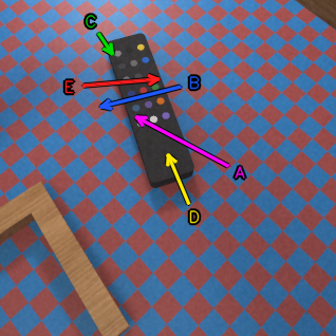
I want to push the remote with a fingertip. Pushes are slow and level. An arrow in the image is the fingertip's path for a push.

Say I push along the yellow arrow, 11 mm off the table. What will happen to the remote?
It slides along with almost no turn.
